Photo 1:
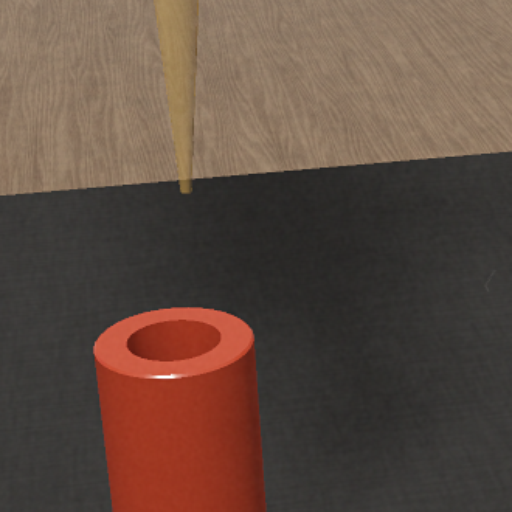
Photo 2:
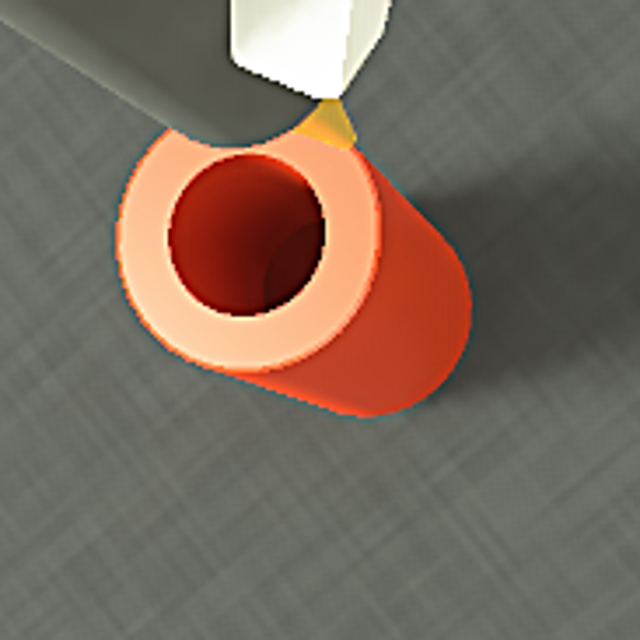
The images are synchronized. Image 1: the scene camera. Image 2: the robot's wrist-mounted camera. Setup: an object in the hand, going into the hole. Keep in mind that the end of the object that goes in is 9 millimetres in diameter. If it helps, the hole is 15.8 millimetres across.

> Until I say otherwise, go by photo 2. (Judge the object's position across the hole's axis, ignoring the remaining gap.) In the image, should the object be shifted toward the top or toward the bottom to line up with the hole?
Toward the bottom

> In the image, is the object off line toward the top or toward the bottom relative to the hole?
Toward the top

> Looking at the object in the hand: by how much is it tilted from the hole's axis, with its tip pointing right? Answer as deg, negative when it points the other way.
-1

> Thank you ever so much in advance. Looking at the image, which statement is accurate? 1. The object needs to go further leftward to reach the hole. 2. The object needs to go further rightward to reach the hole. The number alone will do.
1

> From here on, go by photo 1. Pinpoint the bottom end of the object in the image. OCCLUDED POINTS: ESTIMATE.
(186, 191)

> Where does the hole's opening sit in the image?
(174, 340)

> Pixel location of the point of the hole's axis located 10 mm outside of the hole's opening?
(168, 285)

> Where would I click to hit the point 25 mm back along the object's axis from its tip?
(178, 47)

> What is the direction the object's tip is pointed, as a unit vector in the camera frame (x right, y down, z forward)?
[-0.01, 0.90, 0.43]

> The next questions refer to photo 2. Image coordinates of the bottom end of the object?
(345, 138)

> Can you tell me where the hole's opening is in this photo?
(246, 235)

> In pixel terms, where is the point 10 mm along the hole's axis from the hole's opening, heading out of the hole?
(222, 220)

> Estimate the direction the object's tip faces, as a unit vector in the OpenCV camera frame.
[0.25, -0.08, 0.96]

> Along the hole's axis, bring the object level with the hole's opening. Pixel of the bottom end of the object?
(383, 177)

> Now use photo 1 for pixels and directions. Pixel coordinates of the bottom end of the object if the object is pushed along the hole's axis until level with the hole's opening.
(195, 304)

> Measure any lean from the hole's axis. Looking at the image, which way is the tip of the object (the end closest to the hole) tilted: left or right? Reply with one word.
left

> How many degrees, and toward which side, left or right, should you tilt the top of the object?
2 degrees, left
